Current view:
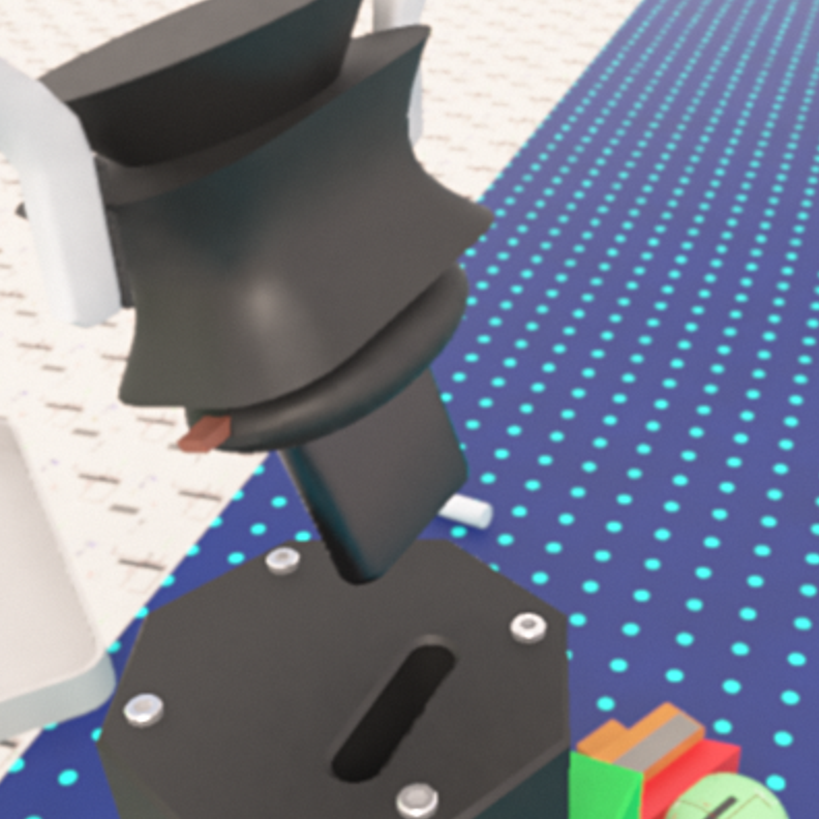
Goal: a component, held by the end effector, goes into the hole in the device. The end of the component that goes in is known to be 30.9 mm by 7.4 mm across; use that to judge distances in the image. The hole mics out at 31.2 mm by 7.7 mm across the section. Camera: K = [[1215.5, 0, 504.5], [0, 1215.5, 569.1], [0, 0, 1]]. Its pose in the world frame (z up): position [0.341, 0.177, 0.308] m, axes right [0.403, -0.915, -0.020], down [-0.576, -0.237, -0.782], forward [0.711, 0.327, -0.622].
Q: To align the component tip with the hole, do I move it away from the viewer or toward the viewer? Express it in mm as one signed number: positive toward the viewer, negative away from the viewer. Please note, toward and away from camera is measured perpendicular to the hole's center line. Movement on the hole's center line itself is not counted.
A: +17
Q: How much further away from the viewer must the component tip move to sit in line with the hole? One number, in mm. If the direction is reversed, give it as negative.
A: -17
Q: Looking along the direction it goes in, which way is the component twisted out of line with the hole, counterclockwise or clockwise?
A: It's twisted 6.7° clockwise out of line.
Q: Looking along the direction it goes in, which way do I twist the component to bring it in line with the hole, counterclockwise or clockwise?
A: Twist it 6.7° counterclockwise.
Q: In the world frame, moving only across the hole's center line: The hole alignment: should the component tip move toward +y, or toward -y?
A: -y
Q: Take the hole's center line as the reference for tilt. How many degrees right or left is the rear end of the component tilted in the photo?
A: 16.1° left.
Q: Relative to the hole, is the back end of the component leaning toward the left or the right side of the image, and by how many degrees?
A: Toward the left side, 16.1 degrees
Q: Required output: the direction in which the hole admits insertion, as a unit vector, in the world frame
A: [0.00, 0.00, -1.00]
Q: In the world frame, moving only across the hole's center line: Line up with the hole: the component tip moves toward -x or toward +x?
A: -x
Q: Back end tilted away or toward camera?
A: away
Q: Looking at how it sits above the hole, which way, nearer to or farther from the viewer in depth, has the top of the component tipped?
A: Away from the viewer
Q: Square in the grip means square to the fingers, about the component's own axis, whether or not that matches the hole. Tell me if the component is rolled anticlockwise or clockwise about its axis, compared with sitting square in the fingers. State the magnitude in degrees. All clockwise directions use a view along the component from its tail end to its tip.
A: 0.8° clockwise
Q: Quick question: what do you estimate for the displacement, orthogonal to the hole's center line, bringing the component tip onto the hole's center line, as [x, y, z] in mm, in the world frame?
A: [-17.2, -4.9, 0.0]
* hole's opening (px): (395, 704)
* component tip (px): (409, 524)
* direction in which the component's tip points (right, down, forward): [0.31, 0.78, 0.55]
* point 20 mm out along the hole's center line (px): (384, 602)
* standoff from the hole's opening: 20 mm
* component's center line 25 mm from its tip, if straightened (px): (397, 379)
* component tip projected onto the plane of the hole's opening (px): (418, 626)
